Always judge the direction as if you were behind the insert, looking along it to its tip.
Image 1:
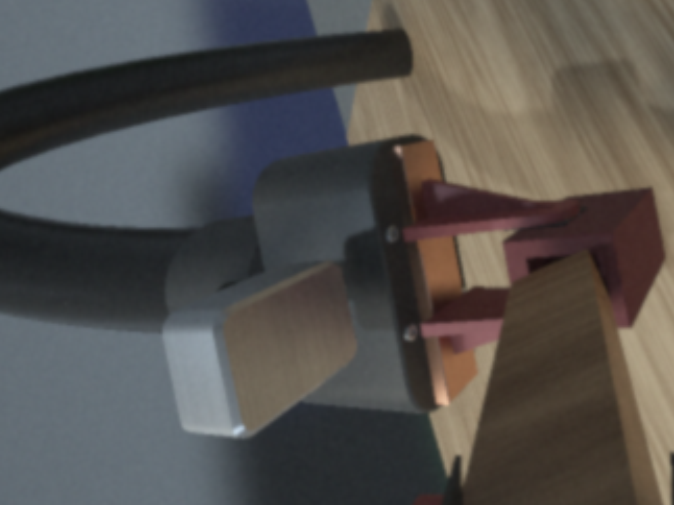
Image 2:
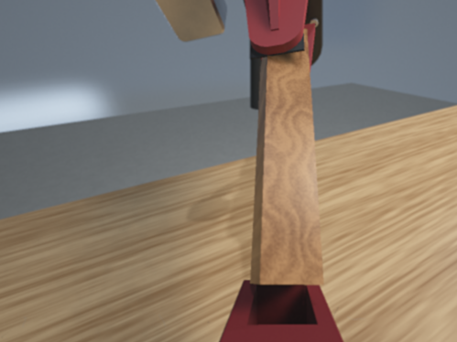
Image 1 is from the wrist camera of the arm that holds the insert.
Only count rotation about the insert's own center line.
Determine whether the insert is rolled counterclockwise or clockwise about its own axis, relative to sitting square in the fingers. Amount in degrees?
Counterclockwise, 22.3°
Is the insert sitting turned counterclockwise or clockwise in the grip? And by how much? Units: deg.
Counterclockwise, 22.3°
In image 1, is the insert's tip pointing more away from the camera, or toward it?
Away
